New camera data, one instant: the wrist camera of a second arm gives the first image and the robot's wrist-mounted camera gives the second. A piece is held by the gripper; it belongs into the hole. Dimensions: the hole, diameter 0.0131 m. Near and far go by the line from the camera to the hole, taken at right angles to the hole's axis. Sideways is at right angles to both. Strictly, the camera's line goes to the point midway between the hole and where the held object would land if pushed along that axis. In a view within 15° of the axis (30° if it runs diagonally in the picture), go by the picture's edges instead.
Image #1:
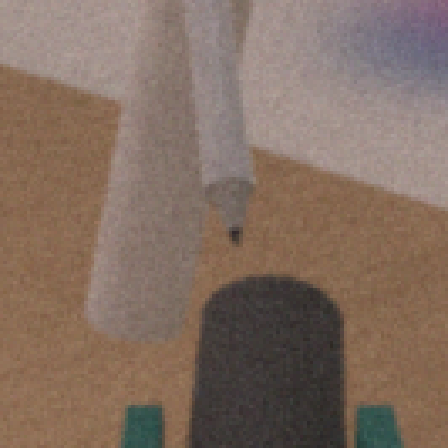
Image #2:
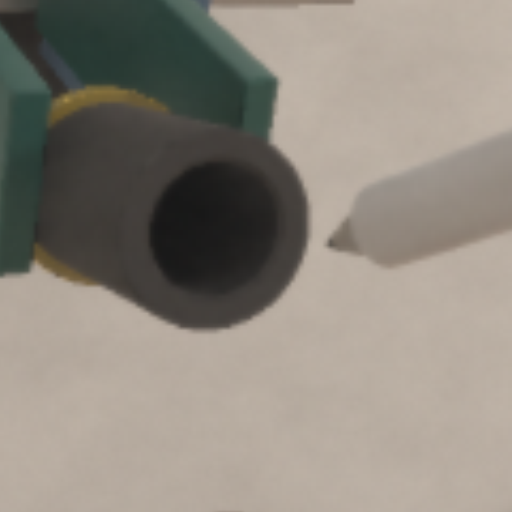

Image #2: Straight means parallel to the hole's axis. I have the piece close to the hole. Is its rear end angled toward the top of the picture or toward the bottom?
Top

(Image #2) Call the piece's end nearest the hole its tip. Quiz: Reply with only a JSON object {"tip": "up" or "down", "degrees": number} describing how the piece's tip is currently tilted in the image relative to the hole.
{"tip": "down", "degrees": 20}

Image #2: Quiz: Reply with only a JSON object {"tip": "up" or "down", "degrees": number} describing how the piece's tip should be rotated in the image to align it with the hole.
{"tip": "up", "degrees": 20}

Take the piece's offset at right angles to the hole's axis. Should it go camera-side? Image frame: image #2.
Yes.

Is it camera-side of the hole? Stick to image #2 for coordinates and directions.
No.

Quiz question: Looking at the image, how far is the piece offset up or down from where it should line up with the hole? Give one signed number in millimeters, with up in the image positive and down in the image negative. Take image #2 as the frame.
+2.3 mm

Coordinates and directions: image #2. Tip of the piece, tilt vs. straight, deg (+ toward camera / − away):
2°

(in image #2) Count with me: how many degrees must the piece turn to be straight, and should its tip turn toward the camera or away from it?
2 degrees, away from the camera.
